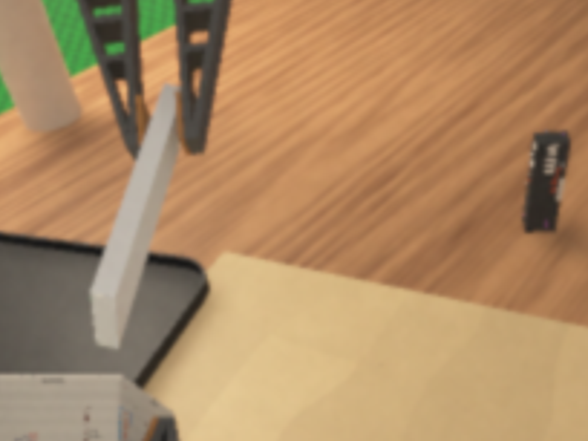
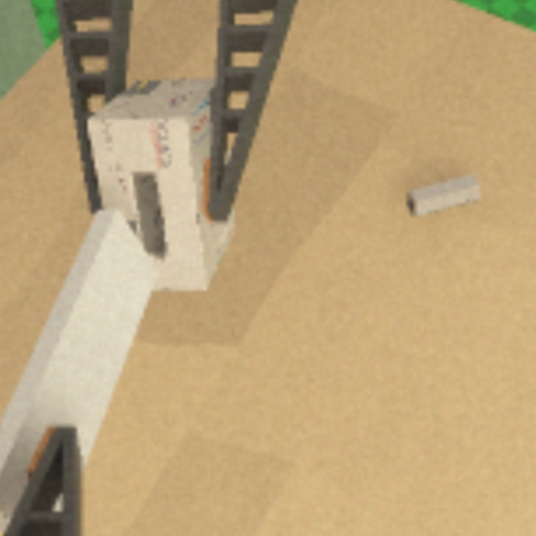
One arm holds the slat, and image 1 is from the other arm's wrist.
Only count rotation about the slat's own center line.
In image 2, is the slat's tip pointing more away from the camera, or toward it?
Away

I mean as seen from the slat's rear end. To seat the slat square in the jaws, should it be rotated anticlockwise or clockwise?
Clockwise

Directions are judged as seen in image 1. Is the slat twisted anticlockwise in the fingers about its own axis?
No

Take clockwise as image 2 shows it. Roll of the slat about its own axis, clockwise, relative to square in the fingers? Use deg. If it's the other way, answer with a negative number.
-19.0

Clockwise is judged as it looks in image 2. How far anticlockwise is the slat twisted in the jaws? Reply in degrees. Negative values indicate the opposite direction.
19.0
